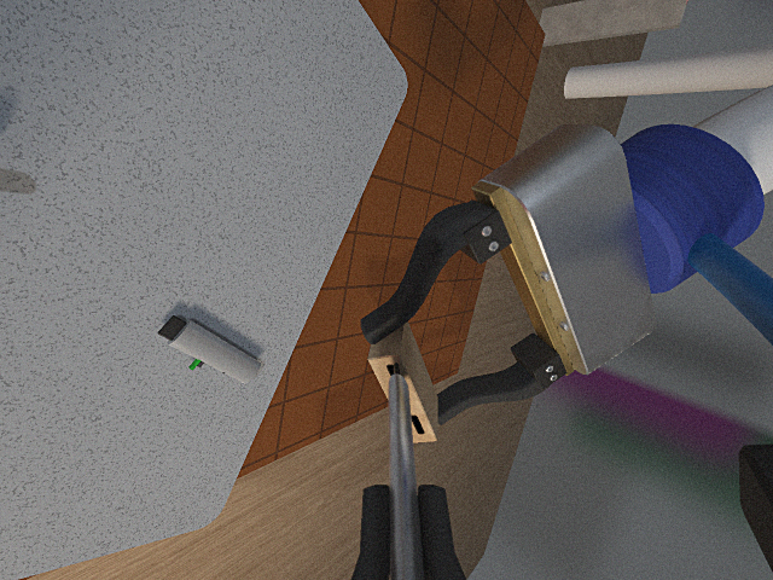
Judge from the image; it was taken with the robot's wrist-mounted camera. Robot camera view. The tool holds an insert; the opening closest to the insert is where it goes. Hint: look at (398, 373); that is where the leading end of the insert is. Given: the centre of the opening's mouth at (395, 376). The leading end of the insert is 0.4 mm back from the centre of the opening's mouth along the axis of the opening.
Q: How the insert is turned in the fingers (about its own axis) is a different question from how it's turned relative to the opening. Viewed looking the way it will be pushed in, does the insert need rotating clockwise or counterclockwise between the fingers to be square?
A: clockwise

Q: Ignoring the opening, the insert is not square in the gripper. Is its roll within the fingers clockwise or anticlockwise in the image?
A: Anticlockwise

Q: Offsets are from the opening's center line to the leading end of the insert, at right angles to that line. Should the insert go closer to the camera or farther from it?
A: Farther

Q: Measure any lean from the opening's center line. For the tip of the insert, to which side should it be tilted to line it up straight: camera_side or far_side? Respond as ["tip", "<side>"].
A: ["tip", "camera_side"]

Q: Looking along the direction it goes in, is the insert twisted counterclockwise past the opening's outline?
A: No.

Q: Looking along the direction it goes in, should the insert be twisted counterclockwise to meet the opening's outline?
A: Yes.

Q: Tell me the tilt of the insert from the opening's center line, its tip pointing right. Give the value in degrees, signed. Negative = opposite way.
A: -8
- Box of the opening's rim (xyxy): [385, 363, 404, 388]
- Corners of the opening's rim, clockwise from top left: (385, 364), (393, 363), (404, 387), (396, 388)
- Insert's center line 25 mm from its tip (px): (400, 422)
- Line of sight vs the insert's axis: 45°
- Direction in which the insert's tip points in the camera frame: [0.00, -0.50, 0.86]
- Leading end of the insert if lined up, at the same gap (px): (394, 377)
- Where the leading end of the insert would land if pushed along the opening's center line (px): (398, 372)
